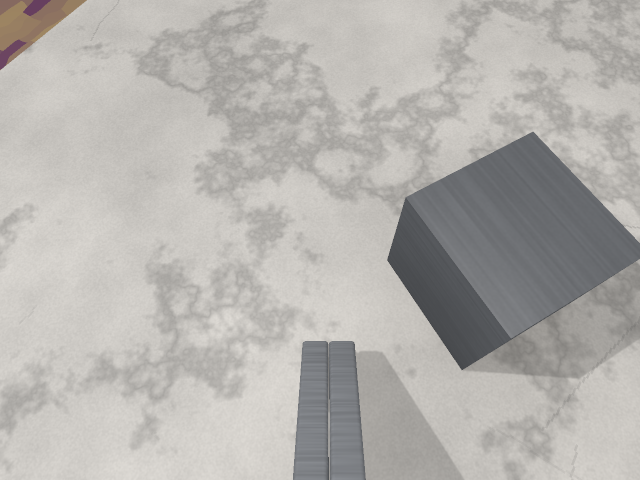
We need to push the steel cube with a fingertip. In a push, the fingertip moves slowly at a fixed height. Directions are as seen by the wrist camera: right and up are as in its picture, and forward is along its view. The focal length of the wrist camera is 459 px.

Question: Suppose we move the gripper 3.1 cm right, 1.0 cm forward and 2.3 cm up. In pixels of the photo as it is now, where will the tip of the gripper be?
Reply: [427, 273]

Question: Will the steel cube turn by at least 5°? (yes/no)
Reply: yes
